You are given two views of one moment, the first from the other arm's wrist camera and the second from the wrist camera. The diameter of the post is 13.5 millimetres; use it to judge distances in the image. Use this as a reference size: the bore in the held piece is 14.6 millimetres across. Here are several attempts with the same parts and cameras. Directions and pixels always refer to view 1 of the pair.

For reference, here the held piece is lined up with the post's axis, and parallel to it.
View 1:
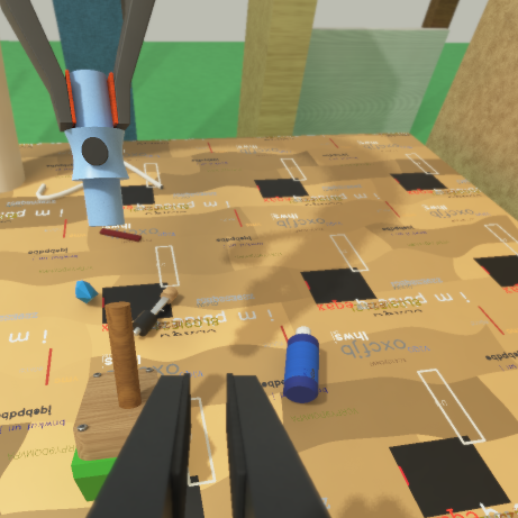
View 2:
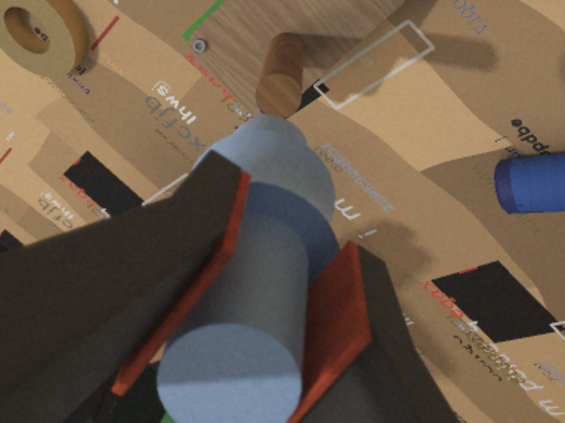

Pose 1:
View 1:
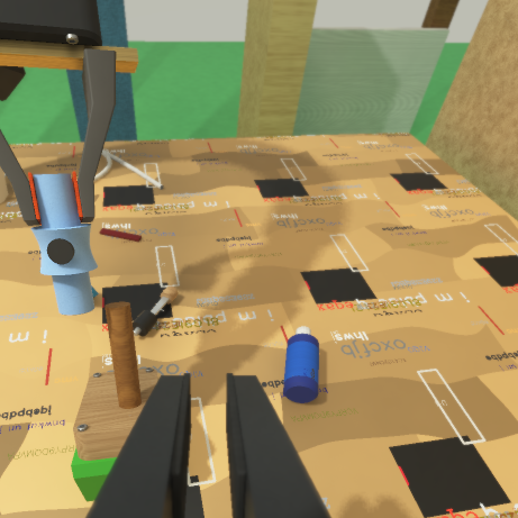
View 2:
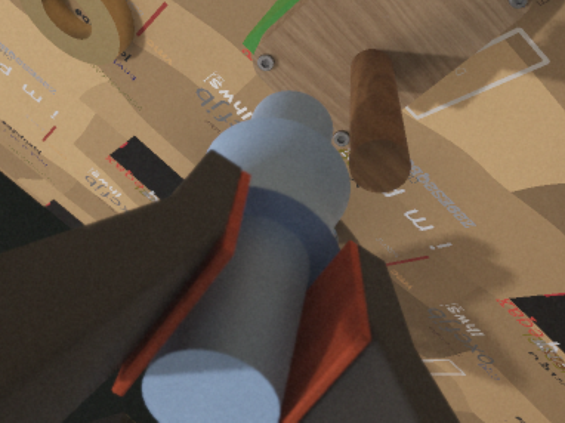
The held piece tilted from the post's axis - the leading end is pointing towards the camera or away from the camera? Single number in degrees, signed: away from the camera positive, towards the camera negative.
+3.5

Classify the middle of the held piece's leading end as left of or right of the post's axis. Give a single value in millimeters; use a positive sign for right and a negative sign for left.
-20.8

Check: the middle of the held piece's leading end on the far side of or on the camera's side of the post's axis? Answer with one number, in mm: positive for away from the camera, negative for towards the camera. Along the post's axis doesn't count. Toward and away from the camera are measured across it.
-4.8
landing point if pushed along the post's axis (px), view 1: x=77, y=311

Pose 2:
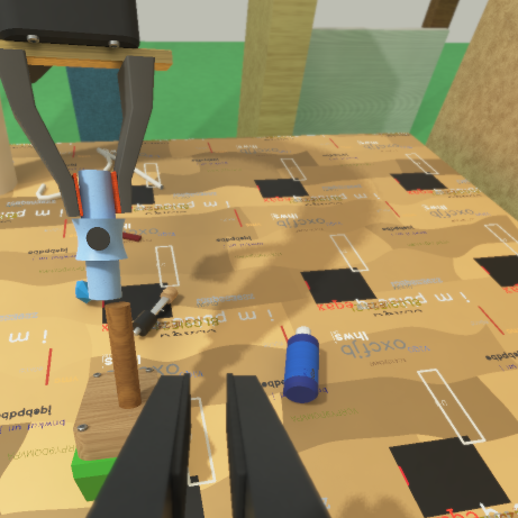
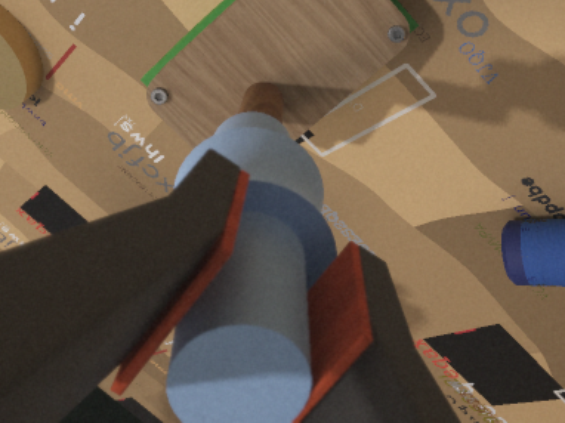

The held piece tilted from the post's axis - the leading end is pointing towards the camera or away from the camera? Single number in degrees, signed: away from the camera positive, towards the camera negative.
-1.6

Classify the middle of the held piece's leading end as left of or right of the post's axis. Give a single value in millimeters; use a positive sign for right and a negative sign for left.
-5.7

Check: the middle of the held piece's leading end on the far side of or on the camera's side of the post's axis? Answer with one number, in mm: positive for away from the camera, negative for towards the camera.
+8.4
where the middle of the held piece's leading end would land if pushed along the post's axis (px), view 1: x=106, y=302

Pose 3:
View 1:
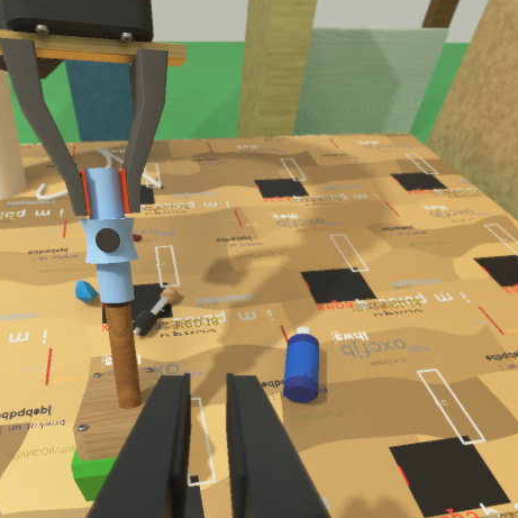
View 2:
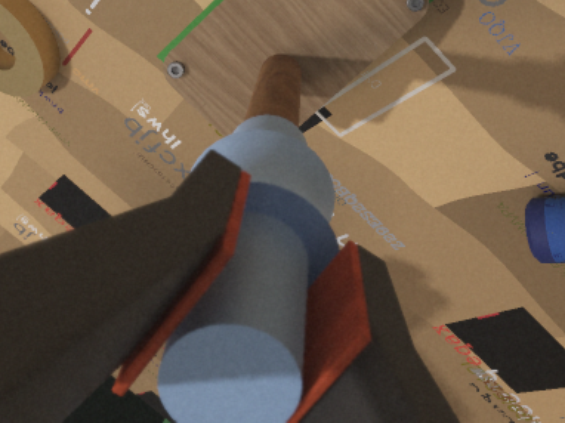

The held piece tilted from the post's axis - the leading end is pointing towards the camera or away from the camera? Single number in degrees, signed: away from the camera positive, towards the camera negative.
0.0

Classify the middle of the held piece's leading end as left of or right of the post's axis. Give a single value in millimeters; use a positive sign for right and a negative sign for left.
+0.4

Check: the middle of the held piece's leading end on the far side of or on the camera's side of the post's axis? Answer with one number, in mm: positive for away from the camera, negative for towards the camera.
-0.1
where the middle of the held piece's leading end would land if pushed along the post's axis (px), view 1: x=118, y=304

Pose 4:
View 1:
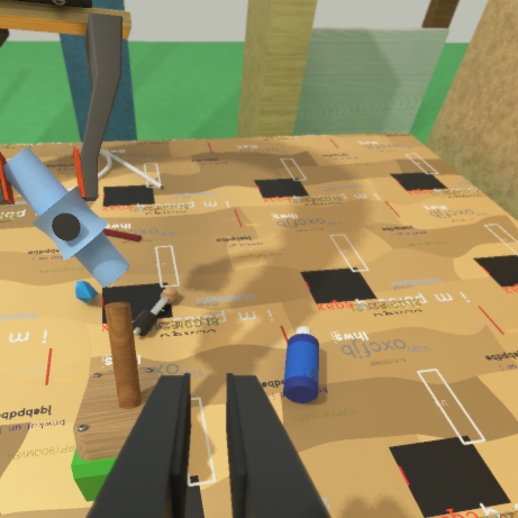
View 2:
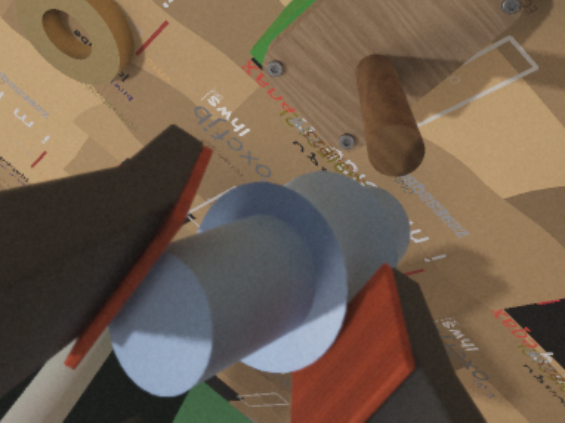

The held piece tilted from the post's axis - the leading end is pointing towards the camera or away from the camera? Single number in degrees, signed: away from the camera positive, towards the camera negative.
+3.9

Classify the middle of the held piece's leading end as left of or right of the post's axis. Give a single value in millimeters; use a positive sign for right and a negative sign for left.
+1.3

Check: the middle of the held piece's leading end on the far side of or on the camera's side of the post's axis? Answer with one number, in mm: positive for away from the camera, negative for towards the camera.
-11.9
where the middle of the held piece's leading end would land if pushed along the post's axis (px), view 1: x=120, y=309

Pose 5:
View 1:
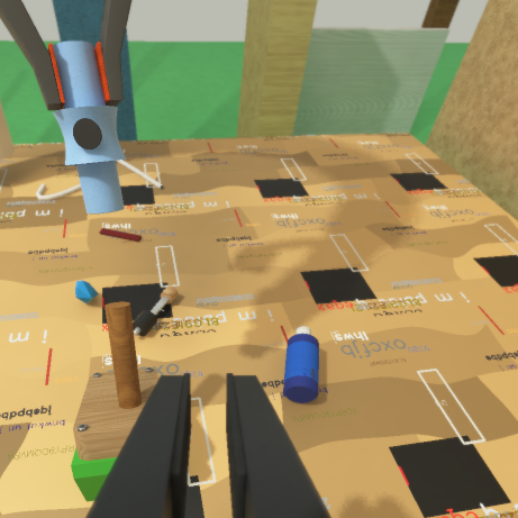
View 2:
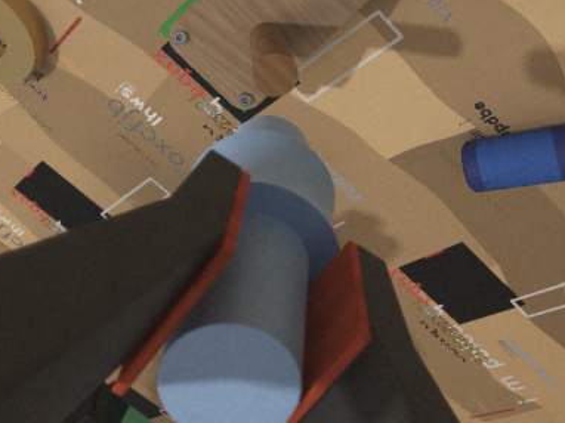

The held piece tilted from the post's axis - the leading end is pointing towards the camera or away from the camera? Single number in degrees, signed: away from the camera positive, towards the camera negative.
+5.7

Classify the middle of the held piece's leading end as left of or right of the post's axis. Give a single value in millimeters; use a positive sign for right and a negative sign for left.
+0.2

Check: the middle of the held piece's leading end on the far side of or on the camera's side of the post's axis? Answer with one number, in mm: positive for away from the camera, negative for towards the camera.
-7.3
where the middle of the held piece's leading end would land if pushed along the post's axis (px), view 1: x=118, y=307
